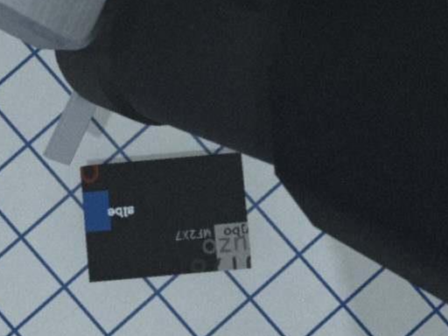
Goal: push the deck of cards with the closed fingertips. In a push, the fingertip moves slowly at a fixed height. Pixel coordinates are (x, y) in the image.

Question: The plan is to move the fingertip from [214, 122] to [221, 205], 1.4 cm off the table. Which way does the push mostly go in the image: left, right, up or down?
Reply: down

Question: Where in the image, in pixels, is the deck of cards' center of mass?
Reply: [165, 214]

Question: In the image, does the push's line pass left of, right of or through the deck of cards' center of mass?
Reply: Right of it

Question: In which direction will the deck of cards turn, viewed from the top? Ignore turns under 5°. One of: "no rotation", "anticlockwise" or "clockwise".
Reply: clockwise
